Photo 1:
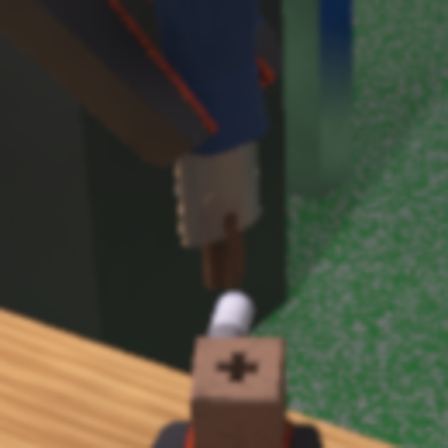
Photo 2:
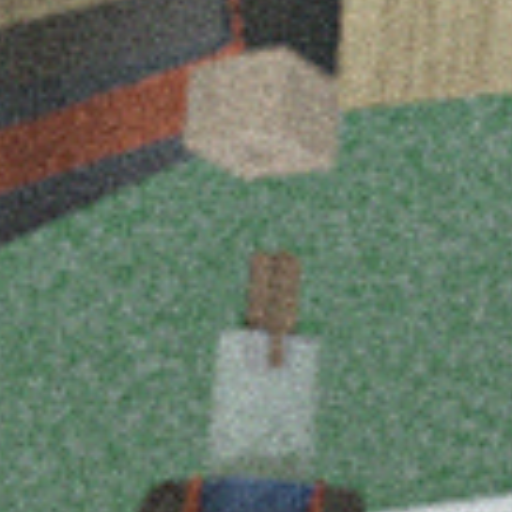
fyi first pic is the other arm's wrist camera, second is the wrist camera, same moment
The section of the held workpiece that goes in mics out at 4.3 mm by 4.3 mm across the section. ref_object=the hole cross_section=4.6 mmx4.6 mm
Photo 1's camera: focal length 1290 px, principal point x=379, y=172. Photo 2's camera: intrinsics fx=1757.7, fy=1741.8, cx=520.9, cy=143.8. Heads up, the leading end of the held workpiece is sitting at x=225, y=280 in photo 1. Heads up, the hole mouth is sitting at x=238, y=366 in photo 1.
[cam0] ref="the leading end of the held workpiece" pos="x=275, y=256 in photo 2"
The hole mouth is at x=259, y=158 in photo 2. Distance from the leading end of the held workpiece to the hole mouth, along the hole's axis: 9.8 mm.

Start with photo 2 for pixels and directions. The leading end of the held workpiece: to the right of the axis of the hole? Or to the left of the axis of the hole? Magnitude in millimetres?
right, 2.0 mm
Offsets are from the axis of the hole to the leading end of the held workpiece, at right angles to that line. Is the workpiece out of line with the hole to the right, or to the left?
right
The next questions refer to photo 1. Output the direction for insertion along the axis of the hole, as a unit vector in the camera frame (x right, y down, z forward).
[-0.02, 0.80, 0.60]
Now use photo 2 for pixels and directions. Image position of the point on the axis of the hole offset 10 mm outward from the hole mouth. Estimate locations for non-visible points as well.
x=251, y=264
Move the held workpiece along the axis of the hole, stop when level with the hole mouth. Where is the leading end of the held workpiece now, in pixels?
x=283, y=150
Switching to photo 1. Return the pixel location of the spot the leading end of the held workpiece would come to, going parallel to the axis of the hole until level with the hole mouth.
x=229, y=346
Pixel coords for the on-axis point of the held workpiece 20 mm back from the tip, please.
x=214, y=126
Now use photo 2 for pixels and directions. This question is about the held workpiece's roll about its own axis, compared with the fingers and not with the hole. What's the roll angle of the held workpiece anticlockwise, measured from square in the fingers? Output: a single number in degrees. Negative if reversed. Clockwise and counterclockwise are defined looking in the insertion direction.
-24.3
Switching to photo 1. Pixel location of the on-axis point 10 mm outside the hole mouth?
x=233, y=299
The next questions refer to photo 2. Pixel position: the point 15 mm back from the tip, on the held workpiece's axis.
x=263, y=425
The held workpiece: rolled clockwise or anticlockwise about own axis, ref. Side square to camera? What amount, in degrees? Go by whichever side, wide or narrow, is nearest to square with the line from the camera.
Can't tell exactly from this view: probably between 47.0 deg clockwise and 2.0 deg clockwise. A closer look or another angle would help.
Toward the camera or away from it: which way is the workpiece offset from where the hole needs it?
Toward
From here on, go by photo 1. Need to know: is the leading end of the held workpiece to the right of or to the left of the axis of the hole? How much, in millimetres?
left, 0.8 mm
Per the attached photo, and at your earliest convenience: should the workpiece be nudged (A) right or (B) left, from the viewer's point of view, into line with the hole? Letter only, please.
A
